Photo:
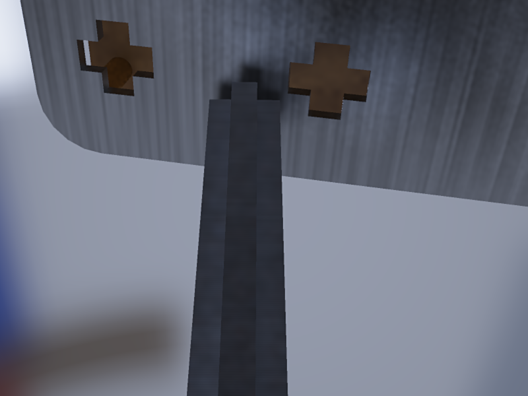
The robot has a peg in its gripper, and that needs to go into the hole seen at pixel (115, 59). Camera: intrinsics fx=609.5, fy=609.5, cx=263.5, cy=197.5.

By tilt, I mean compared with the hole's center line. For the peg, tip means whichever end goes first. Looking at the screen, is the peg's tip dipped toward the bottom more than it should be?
No
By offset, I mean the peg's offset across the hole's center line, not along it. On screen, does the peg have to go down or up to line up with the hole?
Up
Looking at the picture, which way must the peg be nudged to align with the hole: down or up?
Up
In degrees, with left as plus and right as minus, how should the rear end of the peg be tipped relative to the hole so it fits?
+9°
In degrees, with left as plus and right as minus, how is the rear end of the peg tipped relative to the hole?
-9°
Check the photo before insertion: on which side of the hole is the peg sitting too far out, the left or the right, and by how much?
The right, 20.5 mm
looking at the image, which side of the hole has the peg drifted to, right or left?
right
